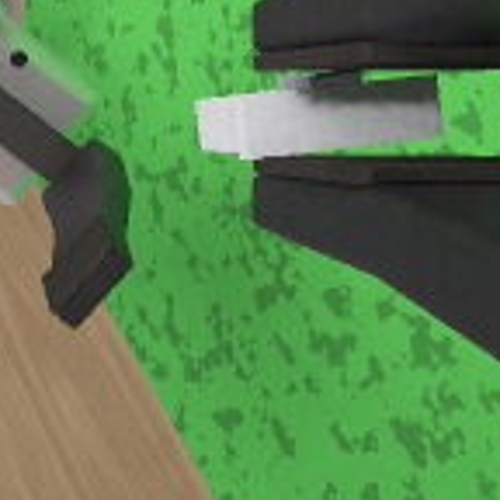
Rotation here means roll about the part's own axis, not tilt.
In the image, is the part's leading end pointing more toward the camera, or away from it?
Away
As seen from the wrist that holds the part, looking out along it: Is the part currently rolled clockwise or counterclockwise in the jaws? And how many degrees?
Counterclockwise, 7°
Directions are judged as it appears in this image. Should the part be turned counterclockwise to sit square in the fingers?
No
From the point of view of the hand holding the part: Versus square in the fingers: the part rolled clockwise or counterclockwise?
Counterclockwise
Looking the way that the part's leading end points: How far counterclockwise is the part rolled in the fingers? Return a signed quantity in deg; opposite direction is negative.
+7
